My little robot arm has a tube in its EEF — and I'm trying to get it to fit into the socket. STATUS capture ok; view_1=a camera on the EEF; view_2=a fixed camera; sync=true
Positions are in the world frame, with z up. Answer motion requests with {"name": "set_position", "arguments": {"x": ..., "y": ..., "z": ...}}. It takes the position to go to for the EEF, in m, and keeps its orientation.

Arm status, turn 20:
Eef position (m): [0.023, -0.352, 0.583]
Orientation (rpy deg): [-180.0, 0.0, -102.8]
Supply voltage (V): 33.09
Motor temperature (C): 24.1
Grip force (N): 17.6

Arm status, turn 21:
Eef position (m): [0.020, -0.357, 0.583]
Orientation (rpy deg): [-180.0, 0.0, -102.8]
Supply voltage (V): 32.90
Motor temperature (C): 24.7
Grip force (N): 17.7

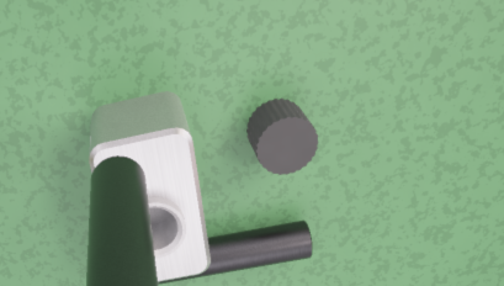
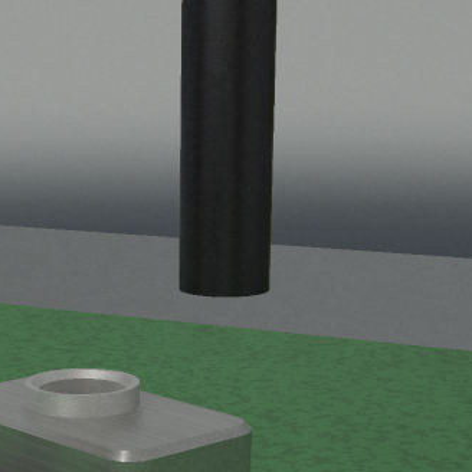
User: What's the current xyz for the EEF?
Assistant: [0.020, -0.357, 0.583]
